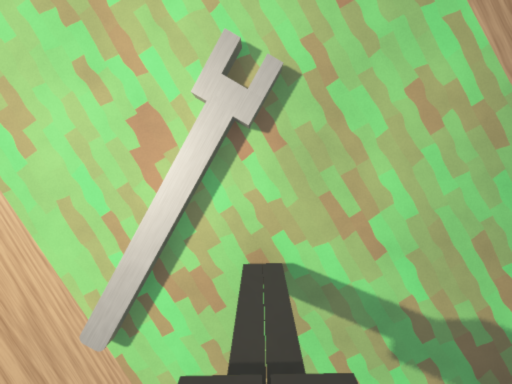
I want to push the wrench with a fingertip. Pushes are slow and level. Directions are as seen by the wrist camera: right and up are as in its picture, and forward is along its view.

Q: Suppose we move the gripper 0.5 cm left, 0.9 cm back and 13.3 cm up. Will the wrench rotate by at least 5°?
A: Yes

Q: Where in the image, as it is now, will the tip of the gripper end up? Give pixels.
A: [254, 26]
